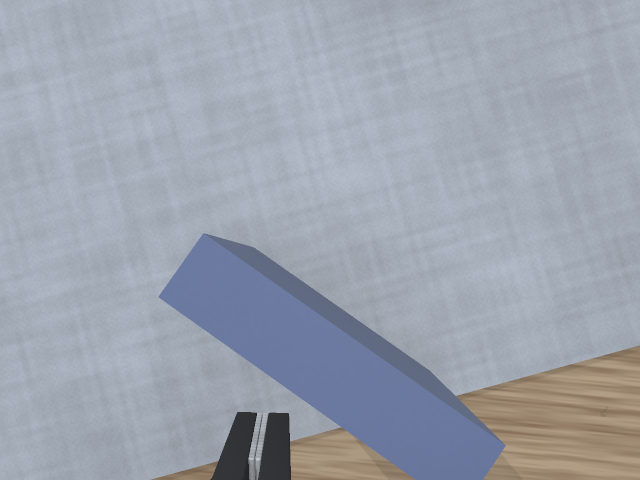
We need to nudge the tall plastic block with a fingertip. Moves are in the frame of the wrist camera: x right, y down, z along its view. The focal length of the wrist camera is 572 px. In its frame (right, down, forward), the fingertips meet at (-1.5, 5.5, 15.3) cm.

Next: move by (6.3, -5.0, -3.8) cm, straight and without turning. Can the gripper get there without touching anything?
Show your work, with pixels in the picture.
Path of the gripper's tip: (263, 444) to (559, 263)
Height above the table: 1.4 cm to 5.4 cm
After 1.9 cm, a finger hits the tall plastic block at (341, 380).
Answer: No.
